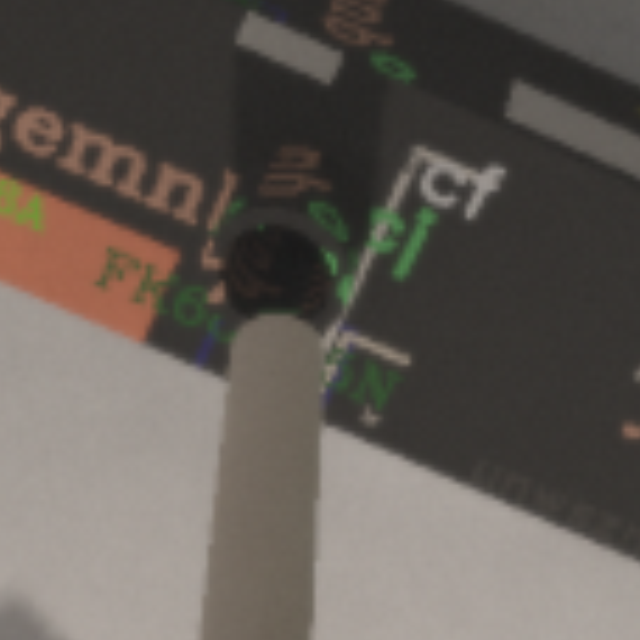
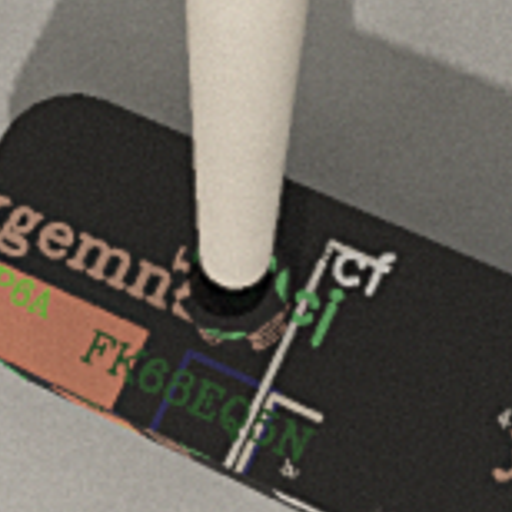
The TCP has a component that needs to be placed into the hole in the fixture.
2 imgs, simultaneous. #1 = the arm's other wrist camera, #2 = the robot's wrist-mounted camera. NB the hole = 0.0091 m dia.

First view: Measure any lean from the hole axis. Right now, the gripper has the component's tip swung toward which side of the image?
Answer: Left

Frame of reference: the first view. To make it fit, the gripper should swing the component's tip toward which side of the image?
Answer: Right
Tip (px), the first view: (277, 355)
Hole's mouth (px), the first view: (276, 277)
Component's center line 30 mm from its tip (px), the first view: (259, 584)
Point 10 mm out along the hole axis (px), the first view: (253, 334)
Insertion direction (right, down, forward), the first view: [0.13, -0.49, 0.86]
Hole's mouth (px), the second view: (229, 275)
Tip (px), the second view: (235, 252)
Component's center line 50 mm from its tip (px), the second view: (241, 115)
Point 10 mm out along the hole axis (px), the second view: (216, 253)
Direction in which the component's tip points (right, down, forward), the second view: [0.00, 0.30, 0.96]
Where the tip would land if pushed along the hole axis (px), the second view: (249, 279)
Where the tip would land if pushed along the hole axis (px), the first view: (304, 283)

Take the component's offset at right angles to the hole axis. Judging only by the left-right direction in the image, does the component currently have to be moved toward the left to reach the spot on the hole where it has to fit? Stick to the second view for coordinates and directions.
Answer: Yes

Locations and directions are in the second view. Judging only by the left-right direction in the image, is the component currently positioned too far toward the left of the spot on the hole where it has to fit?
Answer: No
